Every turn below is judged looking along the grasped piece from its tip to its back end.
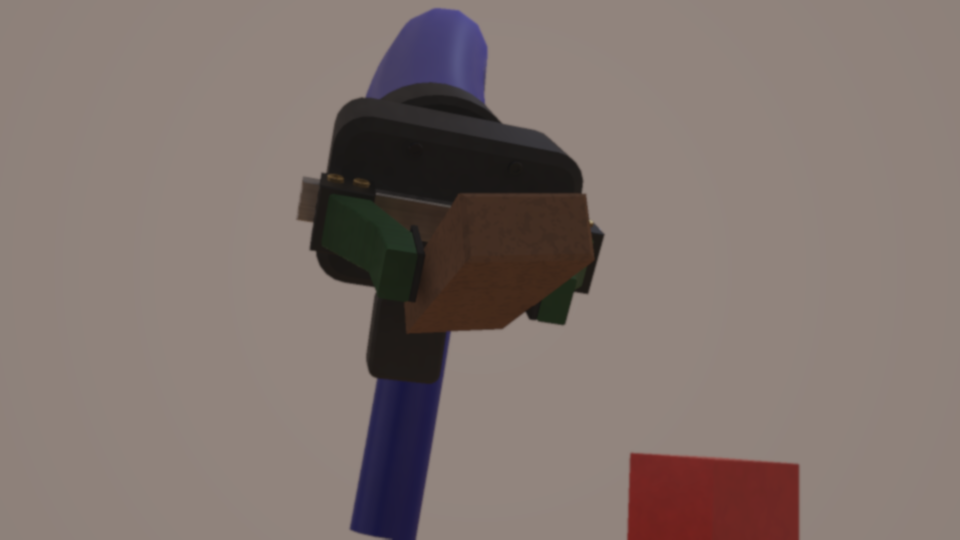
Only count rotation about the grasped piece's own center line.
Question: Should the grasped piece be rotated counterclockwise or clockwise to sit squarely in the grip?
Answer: clockwise
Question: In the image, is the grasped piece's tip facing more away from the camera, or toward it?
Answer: toward
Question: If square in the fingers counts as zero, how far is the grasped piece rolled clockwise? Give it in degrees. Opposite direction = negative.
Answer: -11
